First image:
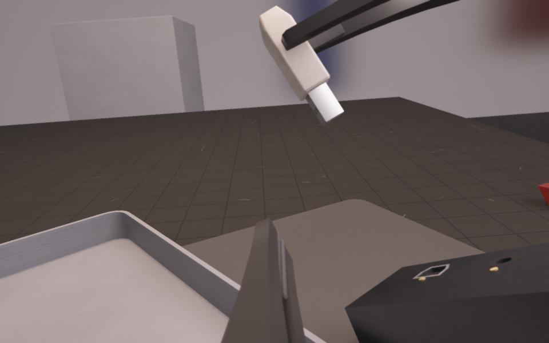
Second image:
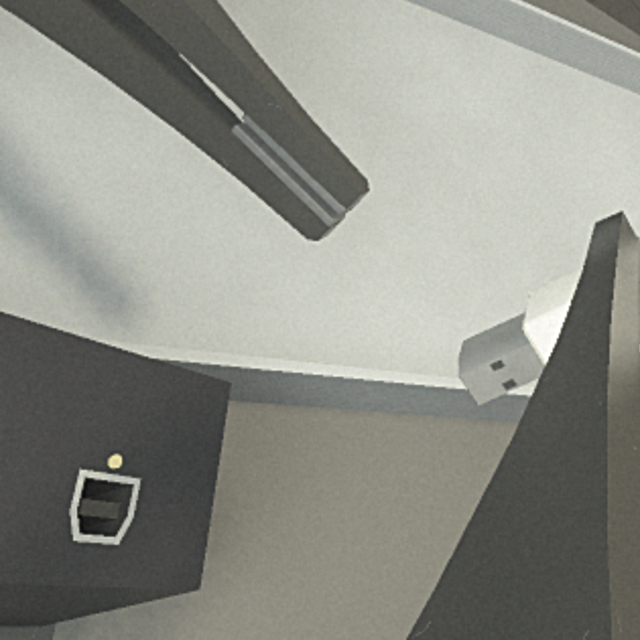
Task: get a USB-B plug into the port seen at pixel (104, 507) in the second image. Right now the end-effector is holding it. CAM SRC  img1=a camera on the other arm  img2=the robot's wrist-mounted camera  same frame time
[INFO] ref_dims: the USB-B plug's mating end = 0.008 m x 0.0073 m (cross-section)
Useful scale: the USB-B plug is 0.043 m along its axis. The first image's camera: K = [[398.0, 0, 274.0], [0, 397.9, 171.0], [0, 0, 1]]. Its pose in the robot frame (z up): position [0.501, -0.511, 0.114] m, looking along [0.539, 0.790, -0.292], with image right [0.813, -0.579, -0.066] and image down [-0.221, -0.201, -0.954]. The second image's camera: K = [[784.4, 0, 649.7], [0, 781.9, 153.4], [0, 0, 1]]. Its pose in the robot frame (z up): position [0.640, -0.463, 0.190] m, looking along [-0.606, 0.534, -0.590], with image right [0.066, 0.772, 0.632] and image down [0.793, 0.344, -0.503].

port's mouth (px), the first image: x=432, y=271
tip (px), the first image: x=333, y=118
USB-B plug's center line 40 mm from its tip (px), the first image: x=271, y=22
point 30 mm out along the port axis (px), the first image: x=394, y=186
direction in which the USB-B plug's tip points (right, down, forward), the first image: [0.53, 0.84, -0.04]
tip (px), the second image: x=471, y=376
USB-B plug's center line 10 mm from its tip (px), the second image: x=532, y=348
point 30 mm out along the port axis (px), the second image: x=268, y=464
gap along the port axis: 59 mm
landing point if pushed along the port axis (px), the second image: x=148, y=465
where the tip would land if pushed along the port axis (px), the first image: x=406, y=282

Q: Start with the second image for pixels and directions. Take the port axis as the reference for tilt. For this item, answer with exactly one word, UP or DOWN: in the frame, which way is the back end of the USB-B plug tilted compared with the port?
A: UP

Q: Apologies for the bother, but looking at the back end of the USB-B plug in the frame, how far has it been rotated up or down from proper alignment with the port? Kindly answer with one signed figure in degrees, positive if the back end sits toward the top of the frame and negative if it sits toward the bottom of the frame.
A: +9°

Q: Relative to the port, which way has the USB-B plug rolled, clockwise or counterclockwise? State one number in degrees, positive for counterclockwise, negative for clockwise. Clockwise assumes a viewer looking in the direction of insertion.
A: -36

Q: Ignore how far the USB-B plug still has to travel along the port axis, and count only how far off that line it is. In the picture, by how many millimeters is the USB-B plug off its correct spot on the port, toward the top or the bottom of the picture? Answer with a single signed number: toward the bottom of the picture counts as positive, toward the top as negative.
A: -4 mm

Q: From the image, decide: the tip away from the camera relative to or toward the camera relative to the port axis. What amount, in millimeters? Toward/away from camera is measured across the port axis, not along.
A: away, 8 mm

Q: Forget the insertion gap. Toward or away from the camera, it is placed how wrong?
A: Too far away from the camera

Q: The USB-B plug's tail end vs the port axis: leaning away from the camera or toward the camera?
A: away

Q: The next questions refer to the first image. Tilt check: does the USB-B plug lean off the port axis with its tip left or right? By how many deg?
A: right, 8 deg

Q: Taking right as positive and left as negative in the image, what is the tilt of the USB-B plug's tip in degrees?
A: 8°
